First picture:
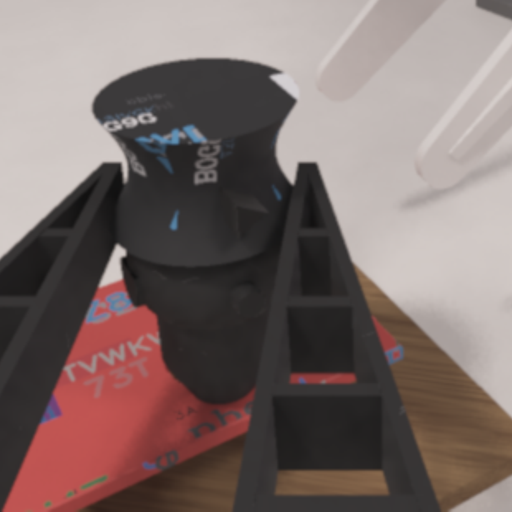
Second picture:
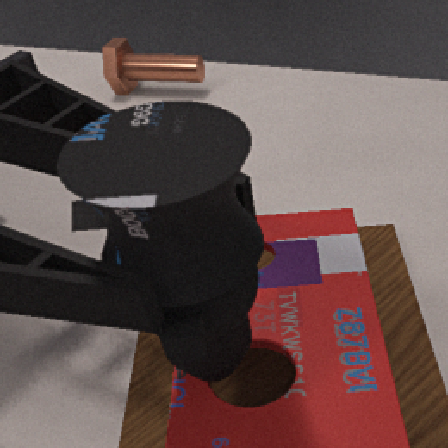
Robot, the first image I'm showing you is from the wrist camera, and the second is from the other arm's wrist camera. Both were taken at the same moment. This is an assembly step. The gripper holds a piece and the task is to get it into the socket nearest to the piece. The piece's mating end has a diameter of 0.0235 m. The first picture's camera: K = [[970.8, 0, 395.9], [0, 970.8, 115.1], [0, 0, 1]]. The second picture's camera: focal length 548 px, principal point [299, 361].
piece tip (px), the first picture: [223, 381]
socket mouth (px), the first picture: [221, 348]
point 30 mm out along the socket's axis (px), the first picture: [202, 233]
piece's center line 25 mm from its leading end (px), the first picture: [214, 281]
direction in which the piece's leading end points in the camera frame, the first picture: [-0.01, 0.90, 0.44]
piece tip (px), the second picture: [214, 362]
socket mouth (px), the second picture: [252, 371]
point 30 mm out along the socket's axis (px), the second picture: [238, 288]
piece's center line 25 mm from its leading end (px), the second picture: [196, 299]
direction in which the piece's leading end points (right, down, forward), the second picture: [0.05, 0.62, 0.79]
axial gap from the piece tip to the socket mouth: 0.7 mm
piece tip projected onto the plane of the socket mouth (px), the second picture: [214, 363]
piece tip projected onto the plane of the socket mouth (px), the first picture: [223, 383]
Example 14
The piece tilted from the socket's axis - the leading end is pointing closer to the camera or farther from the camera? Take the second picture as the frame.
farther
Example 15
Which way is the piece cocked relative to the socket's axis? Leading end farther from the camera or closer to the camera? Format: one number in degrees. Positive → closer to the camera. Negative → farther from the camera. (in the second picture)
-3
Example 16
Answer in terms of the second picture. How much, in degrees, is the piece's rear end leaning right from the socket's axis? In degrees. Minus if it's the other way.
-1
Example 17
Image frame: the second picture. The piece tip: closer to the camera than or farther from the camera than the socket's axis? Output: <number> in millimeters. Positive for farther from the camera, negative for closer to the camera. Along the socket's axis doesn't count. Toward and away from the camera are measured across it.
5.6
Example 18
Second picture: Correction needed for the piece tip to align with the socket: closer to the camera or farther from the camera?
closer
